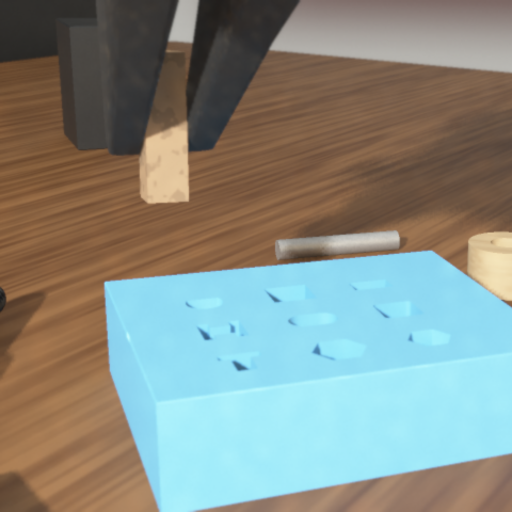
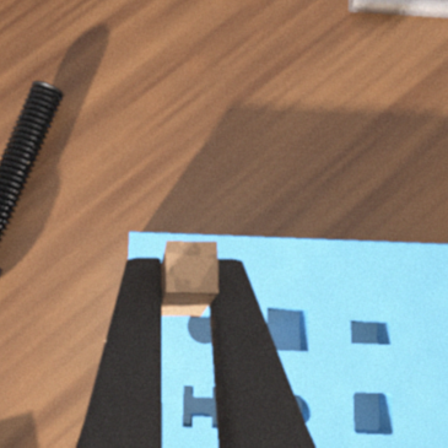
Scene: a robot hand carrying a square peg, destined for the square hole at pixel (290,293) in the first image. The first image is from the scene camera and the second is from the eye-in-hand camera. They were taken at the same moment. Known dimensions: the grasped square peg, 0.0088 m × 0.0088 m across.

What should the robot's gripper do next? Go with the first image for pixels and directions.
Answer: Tilt the square peg's back end 5° toward the viewer, pivoting on its tip. Shift the square peg 27 mm to the right. Then guide it straight in.
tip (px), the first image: (164, 199)
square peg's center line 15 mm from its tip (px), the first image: (162, 131)
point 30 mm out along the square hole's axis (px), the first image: (288, 167)
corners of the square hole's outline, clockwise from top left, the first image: (263, 289), (304, 284), (317, 297), (274, 302)
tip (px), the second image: (179, 294)
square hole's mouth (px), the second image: (287, 329)
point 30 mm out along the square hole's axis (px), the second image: (313, 324)
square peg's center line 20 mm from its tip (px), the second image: (186, 278)
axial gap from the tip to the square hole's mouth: 23 mm
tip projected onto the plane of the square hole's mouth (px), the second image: (176, 302)
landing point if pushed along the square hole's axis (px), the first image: (169, 298)
